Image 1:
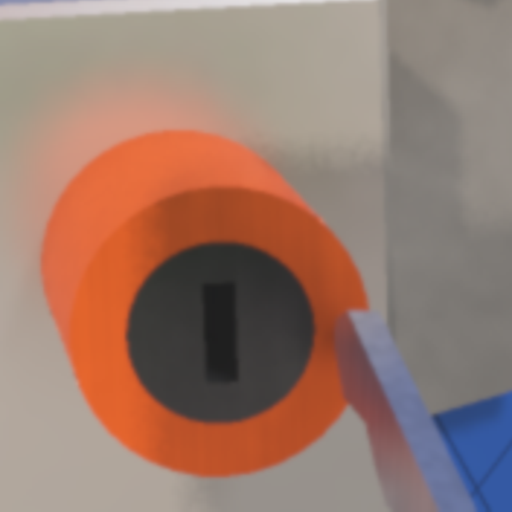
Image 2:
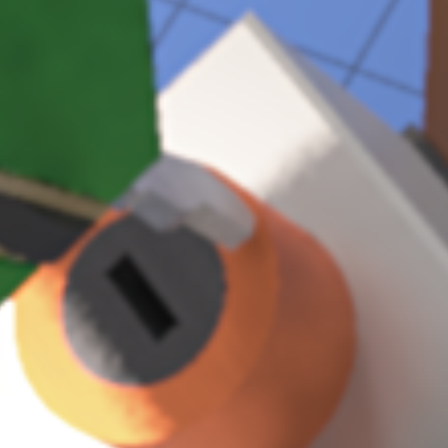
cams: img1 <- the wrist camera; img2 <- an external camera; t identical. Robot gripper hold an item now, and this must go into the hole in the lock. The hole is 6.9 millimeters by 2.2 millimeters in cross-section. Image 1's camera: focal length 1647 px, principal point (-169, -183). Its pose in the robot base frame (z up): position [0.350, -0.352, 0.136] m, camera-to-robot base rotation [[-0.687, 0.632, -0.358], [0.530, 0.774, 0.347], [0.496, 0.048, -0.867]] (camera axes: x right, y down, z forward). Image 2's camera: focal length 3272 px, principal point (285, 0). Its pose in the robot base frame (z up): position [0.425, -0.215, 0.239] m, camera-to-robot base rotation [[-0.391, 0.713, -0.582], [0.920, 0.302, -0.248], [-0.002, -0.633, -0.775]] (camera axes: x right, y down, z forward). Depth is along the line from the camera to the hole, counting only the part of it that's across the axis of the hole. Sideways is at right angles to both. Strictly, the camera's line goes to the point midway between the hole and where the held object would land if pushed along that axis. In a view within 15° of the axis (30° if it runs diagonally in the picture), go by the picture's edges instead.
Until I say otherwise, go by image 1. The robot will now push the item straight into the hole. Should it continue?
No. Tilt the item's tail end 5 degrees right and 8 degrees up in the image, pivoting on its tip. Turn it 2 degrees counterclockwise, as seen from its tail end. Move the item 9 mm left. Then guide it straight in.
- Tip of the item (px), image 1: (349, 332)
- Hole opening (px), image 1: (220, 332)
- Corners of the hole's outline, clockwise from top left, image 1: (201, 283), (234, 281), (238, 381), (205, 383)
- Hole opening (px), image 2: (142, 297)
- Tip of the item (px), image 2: (235, 214)
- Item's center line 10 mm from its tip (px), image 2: (171, 193)
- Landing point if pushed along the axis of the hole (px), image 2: (237, 216)
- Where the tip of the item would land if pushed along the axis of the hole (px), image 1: (348, 330)
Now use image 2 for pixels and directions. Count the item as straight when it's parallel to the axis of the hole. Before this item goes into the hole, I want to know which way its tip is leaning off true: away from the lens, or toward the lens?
Away from the lens
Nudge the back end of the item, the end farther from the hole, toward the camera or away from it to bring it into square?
Away from it
